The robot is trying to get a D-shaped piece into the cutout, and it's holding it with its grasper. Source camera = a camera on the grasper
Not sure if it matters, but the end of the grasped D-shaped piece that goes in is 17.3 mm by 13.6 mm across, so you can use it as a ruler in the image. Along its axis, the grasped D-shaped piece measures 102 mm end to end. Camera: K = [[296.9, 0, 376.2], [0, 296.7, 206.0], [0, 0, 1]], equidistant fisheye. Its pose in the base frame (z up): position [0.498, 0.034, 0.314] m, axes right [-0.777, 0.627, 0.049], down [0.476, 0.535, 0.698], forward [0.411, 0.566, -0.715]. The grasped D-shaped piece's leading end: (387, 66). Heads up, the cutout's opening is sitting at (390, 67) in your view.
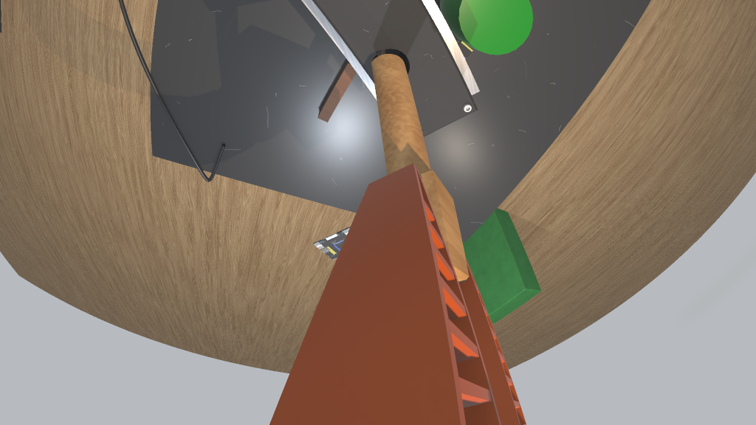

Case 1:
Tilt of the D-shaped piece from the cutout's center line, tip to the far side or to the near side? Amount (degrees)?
20° to the near side
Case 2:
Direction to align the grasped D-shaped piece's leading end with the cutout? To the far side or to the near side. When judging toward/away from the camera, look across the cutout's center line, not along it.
Far side
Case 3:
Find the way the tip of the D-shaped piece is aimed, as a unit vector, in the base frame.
[-0.17, -0.30, -0.94]
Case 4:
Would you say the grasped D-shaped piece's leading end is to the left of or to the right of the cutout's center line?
Left
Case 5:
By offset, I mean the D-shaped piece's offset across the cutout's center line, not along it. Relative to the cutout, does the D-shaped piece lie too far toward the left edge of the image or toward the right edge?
It lies too far toward the left edge.
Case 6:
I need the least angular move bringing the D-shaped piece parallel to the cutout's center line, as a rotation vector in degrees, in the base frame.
[17, -10, 0]
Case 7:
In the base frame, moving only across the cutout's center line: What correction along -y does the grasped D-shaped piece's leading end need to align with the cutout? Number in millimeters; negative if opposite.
-2.8
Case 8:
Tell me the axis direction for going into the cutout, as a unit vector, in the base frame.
[0.00, 0.00, -1.00]
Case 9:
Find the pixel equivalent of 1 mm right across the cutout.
2.0
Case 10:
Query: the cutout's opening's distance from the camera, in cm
15.6 cm
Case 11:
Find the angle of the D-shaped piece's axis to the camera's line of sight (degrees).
38
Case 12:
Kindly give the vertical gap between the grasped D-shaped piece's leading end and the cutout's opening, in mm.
5.3
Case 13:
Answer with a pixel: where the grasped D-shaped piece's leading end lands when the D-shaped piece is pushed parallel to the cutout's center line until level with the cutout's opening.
(386, 63)
